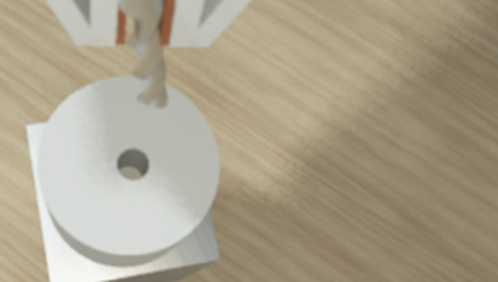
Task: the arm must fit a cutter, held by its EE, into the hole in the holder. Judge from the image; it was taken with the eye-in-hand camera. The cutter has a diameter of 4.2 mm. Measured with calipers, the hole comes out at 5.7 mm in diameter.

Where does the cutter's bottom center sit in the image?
x=152, y=100
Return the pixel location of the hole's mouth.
x=133, y=164
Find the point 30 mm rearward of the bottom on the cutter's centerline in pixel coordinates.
x=142, y=11
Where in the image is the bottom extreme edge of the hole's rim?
x=133, y=180
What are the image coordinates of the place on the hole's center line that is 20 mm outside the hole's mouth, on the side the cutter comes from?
x=141, y=134
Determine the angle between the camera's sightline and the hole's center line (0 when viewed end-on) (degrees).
13°
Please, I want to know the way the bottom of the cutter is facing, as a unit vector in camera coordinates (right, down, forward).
[0.10, 0.22, 0.97]
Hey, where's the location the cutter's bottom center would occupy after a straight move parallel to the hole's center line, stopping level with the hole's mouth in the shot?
x=138, y=149
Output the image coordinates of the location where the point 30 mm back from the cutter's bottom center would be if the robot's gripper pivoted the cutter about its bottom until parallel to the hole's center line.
x=178, y=6
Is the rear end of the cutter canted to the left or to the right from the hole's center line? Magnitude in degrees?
Left, 7°
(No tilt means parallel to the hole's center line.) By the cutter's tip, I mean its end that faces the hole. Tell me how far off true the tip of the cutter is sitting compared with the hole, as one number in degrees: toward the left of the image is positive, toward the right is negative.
-7°
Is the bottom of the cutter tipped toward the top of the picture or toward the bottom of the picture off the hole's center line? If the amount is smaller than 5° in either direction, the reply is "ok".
ok
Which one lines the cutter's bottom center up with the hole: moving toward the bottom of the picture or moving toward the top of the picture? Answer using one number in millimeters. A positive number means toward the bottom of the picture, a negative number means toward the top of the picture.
3
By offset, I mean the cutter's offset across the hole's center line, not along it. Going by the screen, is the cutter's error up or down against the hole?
The error is up on the screen.
